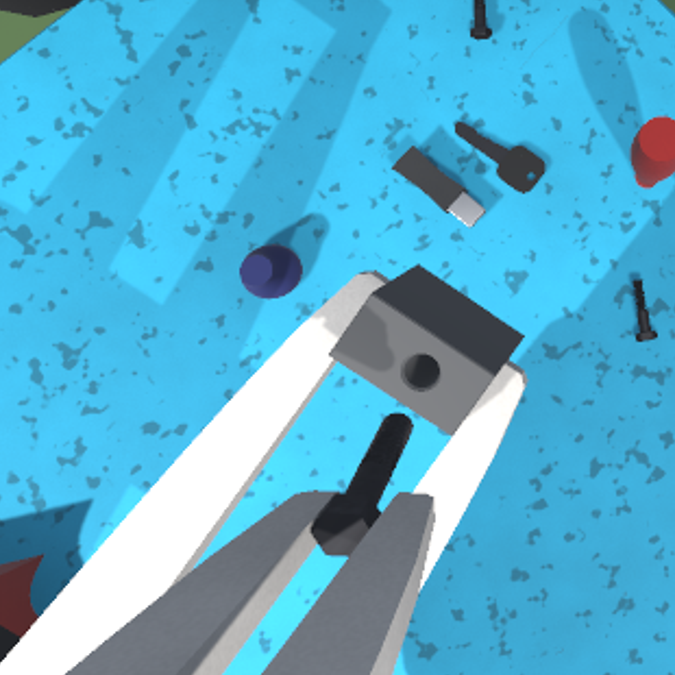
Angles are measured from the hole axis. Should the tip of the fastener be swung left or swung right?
It should be swung right.

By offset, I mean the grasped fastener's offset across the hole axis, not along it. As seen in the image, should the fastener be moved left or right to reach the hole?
Left

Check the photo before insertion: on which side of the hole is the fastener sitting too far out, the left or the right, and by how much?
The right, 1.2 mm

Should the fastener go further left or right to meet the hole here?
left

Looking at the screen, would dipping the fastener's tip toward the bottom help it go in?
Yes

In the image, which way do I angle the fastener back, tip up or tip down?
Tip down

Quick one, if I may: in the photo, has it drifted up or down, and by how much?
Down, 4.7 mm

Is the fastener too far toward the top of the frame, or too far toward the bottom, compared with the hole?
Too far toward the bottom
